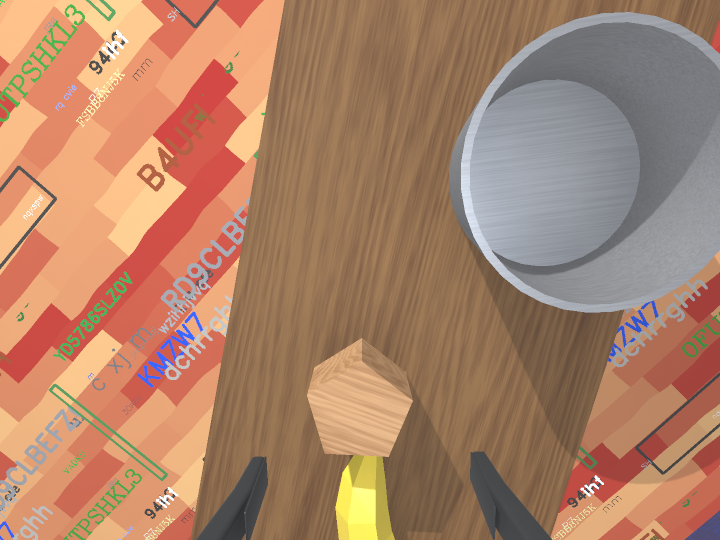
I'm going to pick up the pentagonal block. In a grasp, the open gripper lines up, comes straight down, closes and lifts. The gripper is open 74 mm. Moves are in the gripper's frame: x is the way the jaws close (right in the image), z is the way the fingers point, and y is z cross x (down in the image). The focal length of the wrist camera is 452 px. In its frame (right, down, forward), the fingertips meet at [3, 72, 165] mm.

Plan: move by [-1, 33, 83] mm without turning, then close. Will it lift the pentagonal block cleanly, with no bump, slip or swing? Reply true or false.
true

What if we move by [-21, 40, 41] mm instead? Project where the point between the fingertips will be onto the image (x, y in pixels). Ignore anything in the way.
[323, 494]

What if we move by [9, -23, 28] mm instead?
[387, 376]

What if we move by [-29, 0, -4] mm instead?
[287, 476]

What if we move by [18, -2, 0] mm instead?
[417, 462]
